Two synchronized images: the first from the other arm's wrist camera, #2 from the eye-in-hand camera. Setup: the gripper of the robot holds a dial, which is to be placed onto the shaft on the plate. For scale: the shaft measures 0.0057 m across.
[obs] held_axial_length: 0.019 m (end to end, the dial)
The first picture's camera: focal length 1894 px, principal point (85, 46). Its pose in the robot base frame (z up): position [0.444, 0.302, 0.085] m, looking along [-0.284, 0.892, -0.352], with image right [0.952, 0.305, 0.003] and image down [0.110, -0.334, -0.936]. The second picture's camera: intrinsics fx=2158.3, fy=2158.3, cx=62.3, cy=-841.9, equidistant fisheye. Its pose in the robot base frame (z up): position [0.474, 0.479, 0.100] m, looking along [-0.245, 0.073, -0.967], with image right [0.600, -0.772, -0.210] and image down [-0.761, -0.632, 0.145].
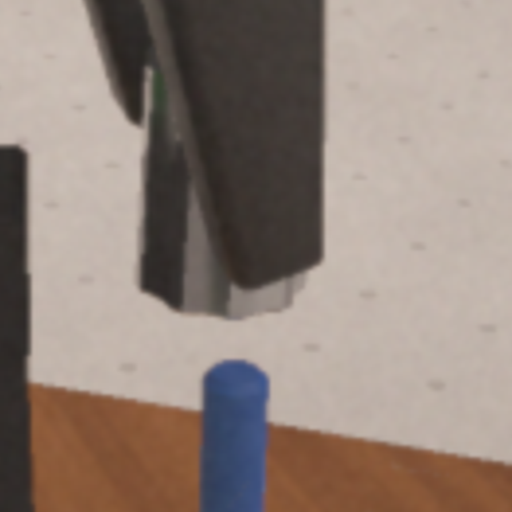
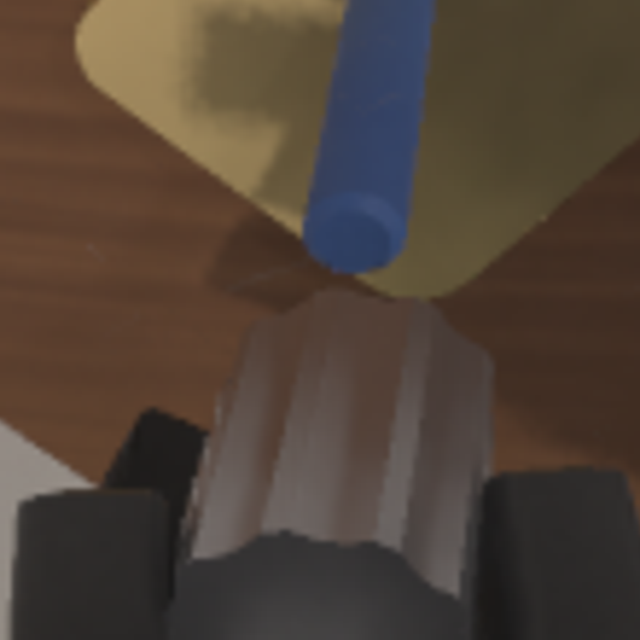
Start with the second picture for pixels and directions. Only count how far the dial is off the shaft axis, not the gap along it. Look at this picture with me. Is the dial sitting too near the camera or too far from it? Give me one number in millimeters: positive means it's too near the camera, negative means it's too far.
-2 mm
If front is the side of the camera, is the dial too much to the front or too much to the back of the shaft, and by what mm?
Too much to the back, 2 mm.
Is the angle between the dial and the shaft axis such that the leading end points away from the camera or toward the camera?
Away
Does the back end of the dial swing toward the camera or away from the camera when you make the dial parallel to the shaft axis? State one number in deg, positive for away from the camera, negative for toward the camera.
3
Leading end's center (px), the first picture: (218, 282)
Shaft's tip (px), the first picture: (236, 371)
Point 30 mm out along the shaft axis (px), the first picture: (247, 36)
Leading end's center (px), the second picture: (361, 391)
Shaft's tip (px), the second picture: (352, 241)
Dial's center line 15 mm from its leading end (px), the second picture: (324, 584)
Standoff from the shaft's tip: 10 mm
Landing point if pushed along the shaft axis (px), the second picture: (377, 280)
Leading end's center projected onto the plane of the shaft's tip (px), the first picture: (215, 385)
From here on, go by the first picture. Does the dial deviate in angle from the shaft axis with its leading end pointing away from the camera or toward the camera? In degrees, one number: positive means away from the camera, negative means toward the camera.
-2
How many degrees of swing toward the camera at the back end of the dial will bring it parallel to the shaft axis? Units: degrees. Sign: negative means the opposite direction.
2
